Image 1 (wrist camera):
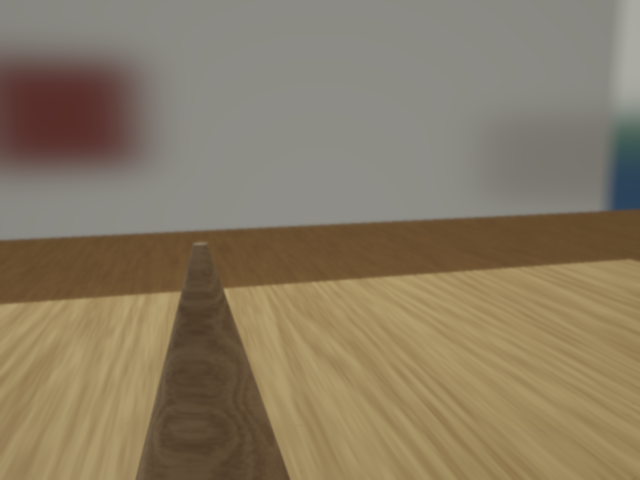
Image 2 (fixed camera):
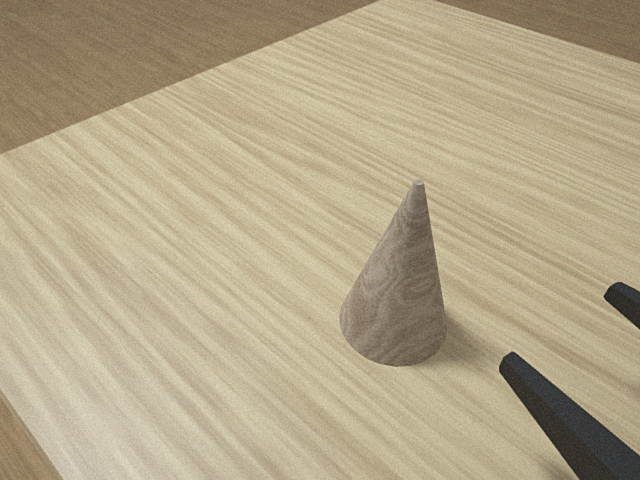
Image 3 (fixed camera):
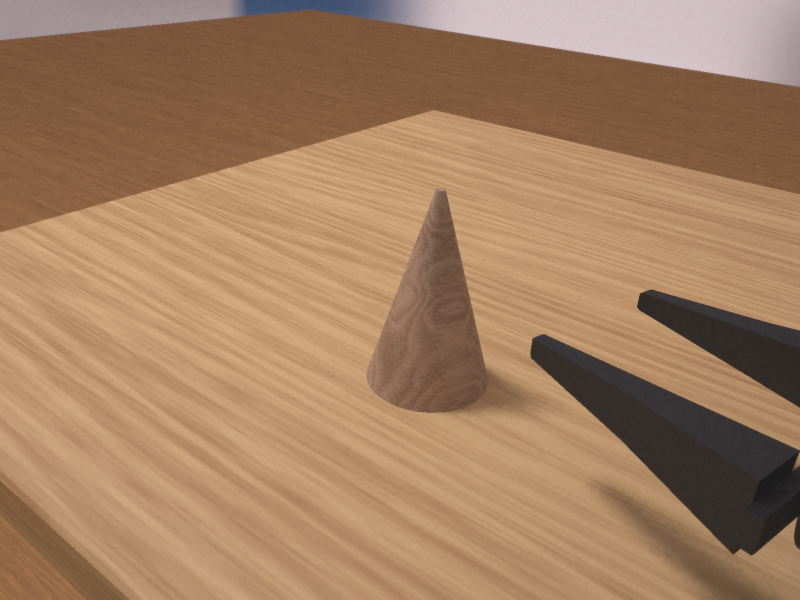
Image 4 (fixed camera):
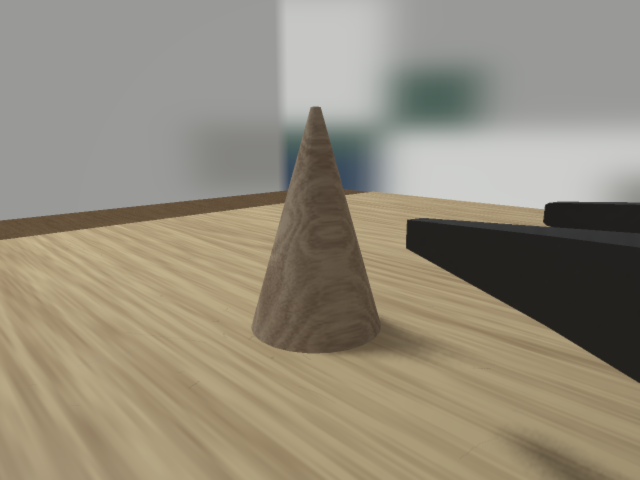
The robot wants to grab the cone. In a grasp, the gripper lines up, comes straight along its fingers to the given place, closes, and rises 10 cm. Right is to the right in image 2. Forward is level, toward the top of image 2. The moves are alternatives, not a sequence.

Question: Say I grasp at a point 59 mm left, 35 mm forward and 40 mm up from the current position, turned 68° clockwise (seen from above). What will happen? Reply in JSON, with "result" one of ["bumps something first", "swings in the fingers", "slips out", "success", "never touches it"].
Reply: {"result": "never touches it"}

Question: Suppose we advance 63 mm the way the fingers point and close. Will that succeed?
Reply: No

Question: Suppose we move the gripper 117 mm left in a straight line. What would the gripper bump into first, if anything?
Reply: Nothing
